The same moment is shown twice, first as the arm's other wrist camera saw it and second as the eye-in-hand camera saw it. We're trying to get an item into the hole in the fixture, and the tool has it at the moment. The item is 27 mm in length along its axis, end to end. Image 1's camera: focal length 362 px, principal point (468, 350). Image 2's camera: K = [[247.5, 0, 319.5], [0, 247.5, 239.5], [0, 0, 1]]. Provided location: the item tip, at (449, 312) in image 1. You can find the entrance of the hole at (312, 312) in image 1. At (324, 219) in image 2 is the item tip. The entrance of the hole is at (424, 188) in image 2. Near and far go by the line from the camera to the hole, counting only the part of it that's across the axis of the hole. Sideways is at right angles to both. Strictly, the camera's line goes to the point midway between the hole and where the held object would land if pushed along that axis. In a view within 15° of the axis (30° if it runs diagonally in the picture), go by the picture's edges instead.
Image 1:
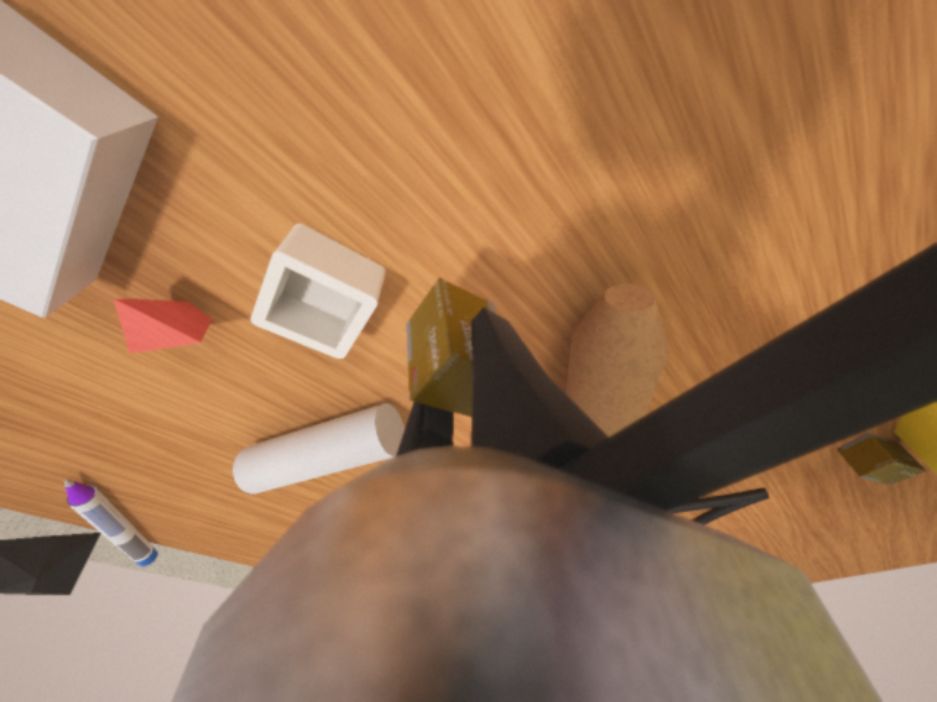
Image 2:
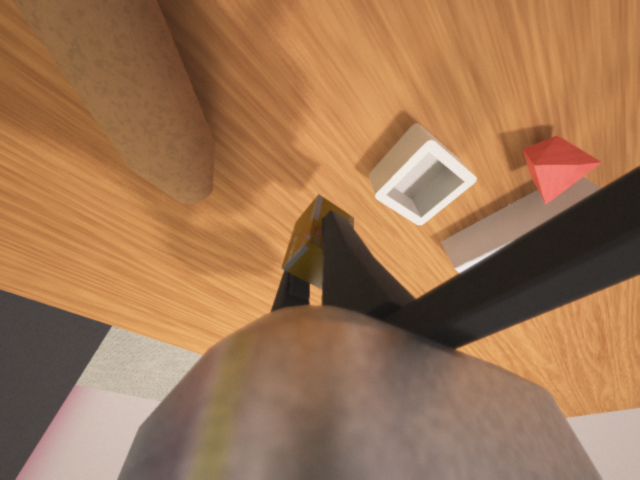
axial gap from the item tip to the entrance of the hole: 10.7 mm
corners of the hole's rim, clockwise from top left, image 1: (285, 266), (362, 303), (335, 349), (264, 320)

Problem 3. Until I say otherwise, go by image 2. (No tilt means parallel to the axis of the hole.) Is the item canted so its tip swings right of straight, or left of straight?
Right

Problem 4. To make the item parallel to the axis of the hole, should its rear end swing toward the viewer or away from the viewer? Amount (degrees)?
away, 4.9°

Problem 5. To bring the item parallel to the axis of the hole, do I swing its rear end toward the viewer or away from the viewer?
away
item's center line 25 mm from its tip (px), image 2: (316, 263)

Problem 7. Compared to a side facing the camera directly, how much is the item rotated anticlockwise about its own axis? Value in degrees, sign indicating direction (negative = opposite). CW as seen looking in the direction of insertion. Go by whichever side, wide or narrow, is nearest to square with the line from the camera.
-27.5
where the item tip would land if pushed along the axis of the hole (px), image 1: (450, 290)
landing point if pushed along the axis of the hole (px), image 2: (323, 204)
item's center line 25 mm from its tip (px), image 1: (461, 382)

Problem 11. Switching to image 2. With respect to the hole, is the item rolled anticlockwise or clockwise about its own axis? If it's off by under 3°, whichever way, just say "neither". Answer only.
neither
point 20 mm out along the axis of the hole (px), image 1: (291, 357)
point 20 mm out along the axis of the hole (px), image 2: (442, 217)
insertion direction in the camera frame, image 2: [-0.01, -0.69, 0.72]

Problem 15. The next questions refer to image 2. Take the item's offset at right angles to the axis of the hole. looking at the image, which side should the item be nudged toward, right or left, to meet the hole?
right

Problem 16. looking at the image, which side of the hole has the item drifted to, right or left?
left
